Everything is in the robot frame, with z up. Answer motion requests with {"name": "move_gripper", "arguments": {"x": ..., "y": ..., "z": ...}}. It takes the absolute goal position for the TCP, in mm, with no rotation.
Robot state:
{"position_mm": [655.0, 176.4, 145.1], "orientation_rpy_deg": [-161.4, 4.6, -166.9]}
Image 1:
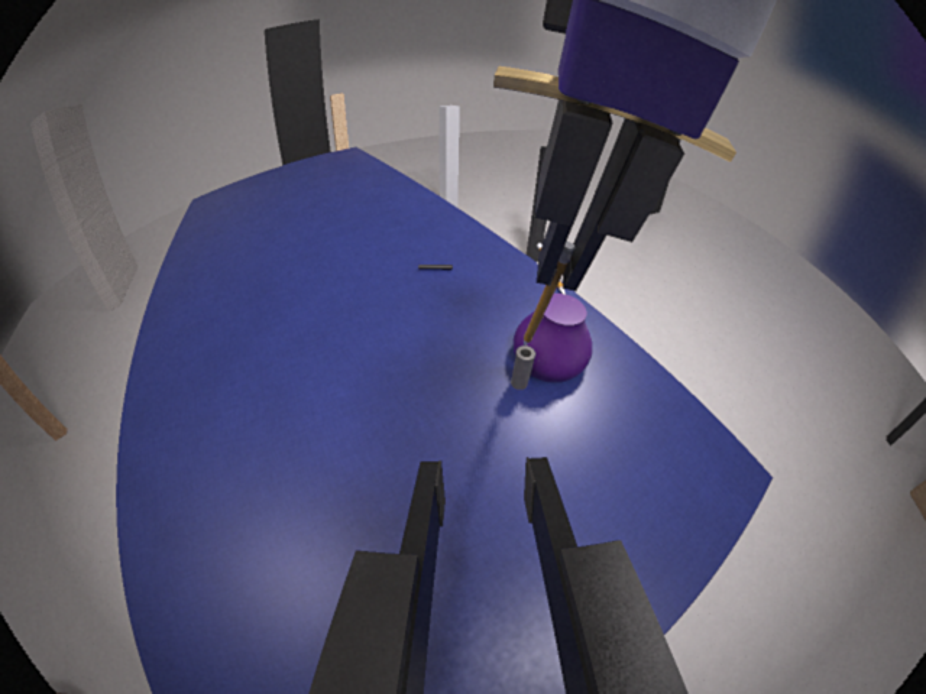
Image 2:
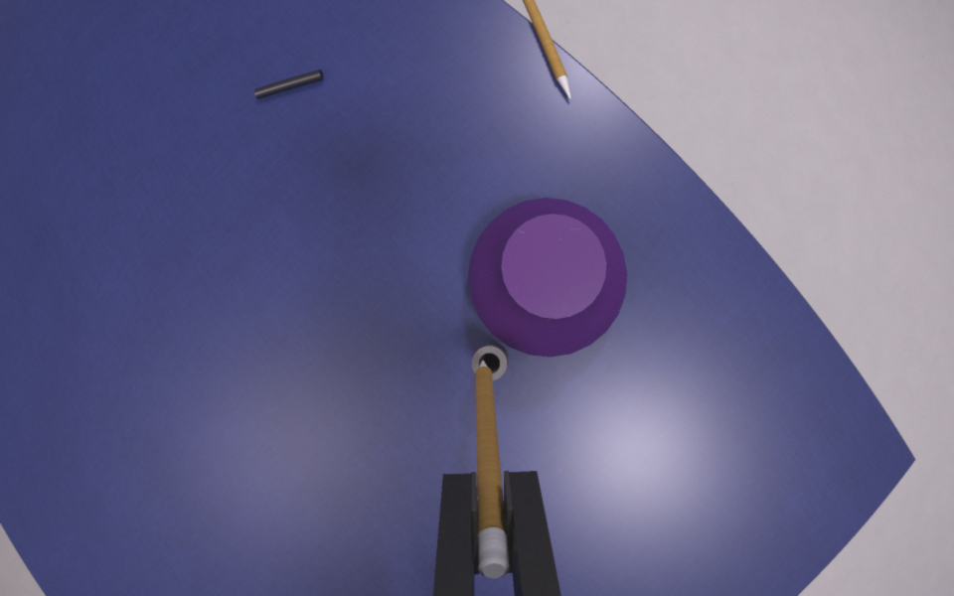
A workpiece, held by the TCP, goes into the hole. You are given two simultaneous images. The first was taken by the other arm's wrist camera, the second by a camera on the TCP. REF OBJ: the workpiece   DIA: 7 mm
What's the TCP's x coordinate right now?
655.0 mm

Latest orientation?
[-161.4, 4.6, -166.9]

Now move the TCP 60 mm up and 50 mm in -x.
{"name": "move_gripper", "arguments": {"x": 605.0, "y": 176.4, "z": 205.1}}
